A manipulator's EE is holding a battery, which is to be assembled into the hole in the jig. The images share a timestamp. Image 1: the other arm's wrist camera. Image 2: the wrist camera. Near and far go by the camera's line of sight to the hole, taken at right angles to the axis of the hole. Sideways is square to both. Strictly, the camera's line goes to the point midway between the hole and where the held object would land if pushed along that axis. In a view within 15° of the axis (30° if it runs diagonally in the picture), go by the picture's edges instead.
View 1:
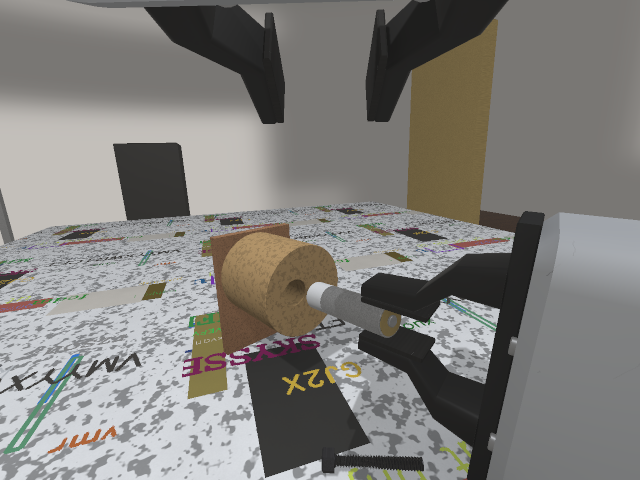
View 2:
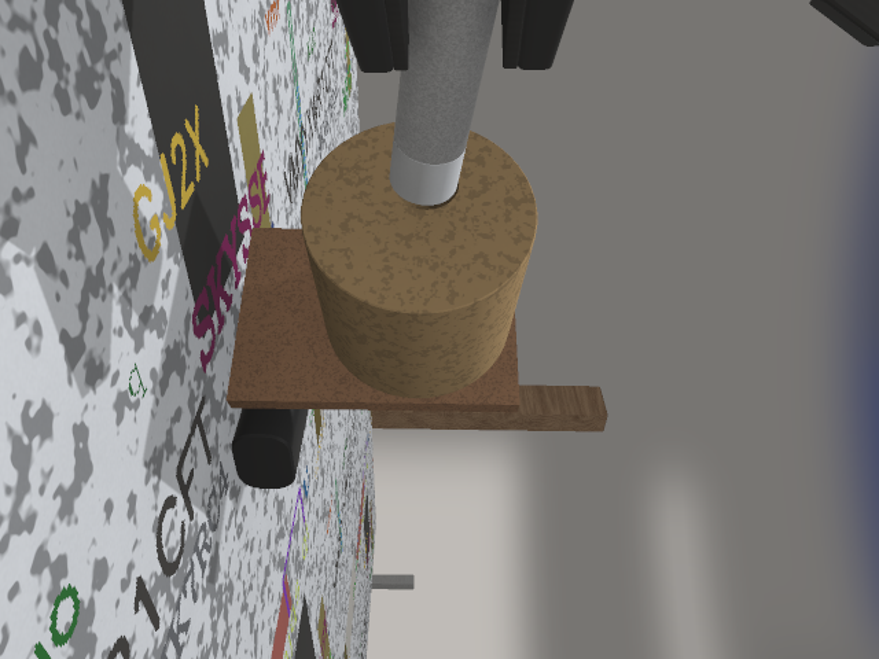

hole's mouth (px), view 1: [295, 292]
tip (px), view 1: [317, 294]
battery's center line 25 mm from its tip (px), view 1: [349, 306]
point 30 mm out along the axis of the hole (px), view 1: [334, 310]
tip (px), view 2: [423, 180]
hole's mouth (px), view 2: [426, 183]
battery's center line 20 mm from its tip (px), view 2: [436, 105]
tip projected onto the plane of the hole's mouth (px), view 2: [422, 208]
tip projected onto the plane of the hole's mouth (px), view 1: [305, 290]
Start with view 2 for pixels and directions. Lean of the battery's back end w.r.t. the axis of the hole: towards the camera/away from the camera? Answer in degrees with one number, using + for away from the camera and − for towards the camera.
+5
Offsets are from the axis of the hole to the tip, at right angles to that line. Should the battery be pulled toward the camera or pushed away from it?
pushed
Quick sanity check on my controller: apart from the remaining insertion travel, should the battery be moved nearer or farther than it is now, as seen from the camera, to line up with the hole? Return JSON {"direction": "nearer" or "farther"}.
{"direction": "farther"}
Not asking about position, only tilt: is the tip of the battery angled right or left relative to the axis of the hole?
left
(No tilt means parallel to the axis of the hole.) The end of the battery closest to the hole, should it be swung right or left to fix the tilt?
It should be swung right.
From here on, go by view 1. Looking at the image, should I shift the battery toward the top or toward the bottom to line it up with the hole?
Shift it toward the bottom of the image.
